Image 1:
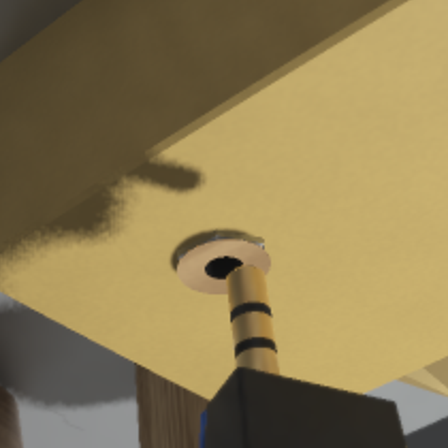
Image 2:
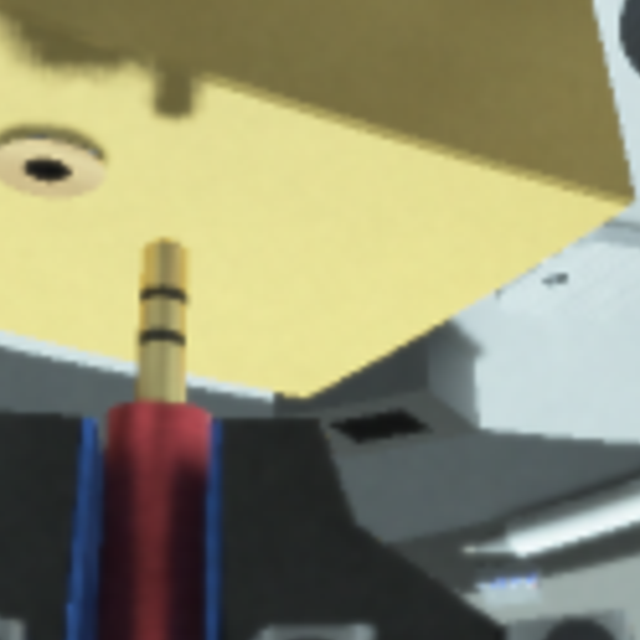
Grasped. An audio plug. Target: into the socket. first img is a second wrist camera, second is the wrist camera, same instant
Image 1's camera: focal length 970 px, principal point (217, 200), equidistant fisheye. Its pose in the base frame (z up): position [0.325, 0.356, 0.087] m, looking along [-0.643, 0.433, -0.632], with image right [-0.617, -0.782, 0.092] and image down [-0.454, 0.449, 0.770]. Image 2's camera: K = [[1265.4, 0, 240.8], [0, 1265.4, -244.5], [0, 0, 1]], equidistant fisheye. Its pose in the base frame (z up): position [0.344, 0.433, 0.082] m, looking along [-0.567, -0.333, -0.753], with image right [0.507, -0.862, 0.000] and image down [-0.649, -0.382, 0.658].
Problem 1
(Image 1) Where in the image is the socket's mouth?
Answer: (224, 267)

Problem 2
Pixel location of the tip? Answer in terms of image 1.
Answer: (245, 273)

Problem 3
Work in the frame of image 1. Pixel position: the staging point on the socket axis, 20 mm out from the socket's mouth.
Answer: (245, 446)

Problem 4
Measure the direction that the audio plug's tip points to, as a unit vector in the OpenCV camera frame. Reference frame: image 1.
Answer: [-0.09, -0.77, 0.63]

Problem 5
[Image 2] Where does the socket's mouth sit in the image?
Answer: (47, 169)

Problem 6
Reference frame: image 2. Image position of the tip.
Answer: (165, 245)

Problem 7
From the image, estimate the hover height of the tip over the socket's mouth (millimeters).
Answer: 8.1

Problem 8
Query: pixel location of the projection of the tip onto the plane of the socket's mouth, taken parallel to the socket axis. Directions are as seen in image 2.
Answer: (168, 154)

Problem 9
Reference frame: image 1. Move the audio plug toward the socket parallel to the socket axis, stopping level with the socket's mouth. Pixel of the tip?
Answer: (235, 202)

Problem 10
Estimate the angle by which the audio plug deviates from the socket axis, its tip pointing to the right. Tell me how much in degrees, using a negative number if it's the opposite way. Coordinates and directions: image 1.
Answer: 0

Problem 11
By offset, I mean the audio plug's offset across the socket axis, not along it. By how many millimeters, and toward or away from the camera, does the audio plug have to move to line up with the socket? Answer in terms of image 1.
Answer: 10.3 mm away from the camera.
